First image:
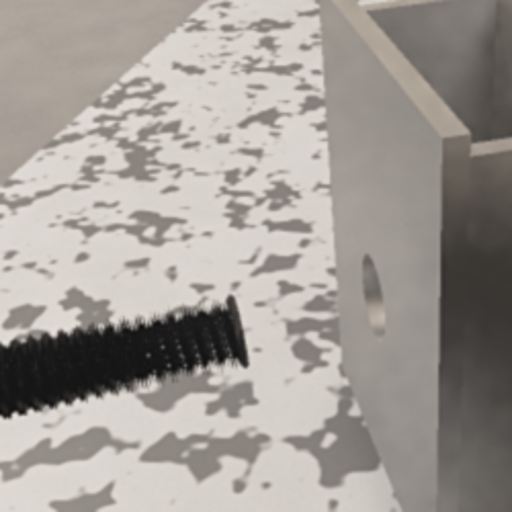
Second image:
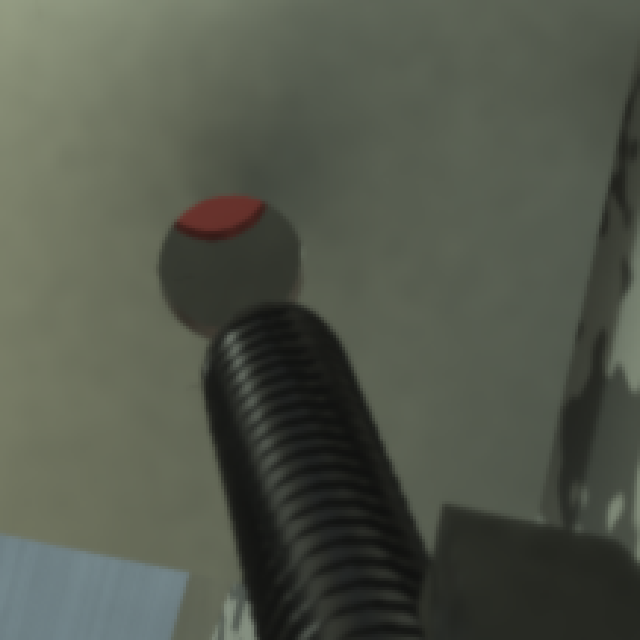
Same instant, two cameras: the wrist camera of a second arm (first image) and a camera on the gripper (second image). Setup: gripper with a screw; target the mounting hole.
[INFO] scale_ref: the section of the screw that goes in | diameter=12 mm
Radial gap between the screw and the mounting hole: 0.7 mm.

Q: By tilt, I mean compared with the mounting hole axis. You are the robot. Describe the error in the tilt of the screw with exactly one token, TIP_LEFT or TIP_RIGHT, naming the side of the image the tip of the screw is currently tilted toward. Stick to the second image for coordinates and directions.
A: TIP_LEFT
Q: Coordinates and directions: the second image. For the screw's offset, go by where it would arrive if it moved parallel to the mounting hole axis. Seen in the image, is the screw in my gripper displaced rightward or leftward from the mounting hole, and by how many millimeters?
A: Rightward, 2 mm
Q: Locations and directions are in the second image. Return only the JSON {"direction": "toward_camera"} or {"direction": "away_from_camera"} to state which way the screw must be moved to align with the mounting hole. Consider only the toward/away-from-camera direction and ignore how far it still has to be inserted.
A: {"direction": "toward_camera"}
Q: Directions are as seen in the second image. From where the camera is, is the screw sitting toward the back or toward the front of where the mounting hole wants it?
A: back
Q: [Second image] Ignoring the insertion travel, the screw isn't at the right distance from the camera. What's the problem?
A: It's too far from the camera.
